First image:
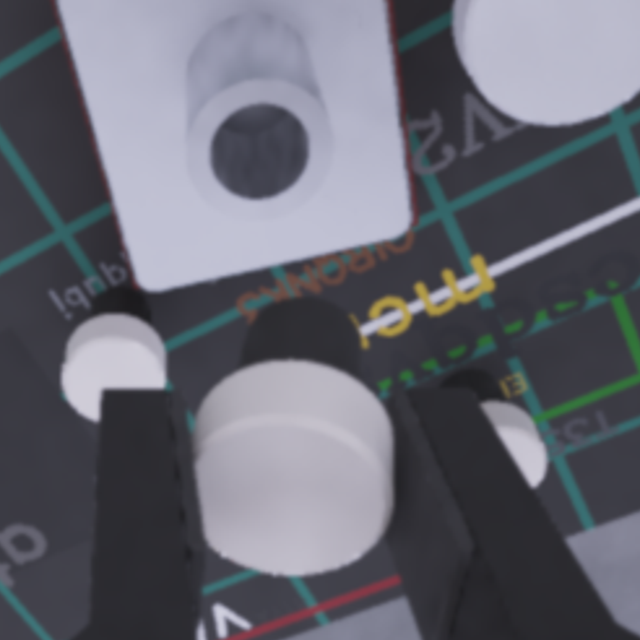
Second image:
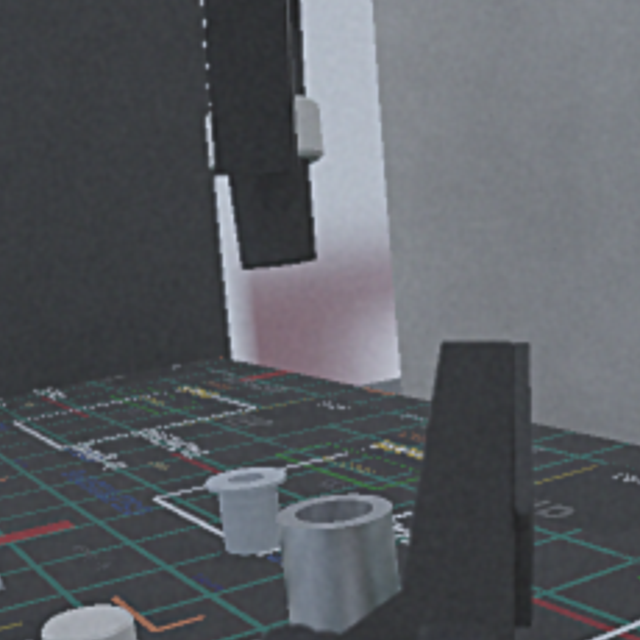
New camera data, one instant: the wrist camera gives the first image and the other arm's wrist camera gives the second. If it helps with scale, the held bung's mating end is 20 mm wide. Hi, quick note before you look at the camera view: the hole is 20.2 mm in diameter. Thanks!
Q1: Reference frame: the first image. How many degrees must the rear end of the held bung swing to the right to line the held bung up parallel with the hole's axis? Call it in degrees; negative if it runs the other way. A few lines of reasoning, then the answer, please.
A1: Tip at (303, 347)
30 mm back along its center line: (288, 463)
If it were straight, that would be at (321, 459)
The difference has a component of 33.1 px to the left
At about 7.37 px/mm, that's 33.1 / 7.37 = 4.5 mm
Its rear end leans asin(4.5 / 30) = 9° that way, so its tip points to the right
Final answer: 9

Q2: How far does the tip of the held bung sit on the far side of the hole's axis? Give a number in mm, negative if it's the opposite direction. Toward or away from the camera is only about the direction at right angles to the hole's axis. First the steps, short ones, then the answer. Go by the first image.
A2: The first image: tip at (303, 347), hole at (259, 152)
The second image: tip at (279, 263), hole at (334, 511)
Let g be the gap along the axis, d the offset away from the first image's camera, and s the offset to the right in the first image
s ≈ 2.3 mm
In the first image it looks 30.8 mm out along the axis: 0.37 g + 0.93 d - 0.01 s = 30.8
In the second image it looks 60.6 mm out along the axis: 0.96 g - 0.05 d - 0.27 s = 60.6
Solving: g = 64.2 mm, d = 7.6 mm
Final answer: 7.6

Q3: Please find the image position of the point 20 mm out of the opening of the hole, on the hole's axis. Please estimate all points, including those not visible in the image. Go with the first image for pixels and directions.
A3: (265, 192)

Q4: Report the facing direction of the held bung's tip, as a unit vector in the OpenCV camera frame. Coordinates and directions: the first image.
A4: [0.22, -0.62, 0.75]

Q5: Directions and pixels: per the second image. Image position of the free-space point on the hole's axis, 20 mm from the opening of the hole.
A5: (326, 434)

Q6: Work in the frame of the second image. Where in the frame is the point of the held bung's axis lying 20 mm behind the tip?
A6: (269, 182)

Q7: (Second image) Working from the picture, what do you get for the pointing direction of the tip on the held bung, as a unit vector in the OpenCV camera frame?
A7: [0.12, 0.99, 0.08]

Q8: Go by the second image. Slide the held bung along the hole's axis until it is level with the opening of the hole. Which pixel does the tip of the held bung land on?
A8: (305, 518)

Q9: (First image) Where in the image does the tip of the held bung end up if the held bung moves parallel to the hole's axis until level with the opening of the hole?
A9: (276, 187)
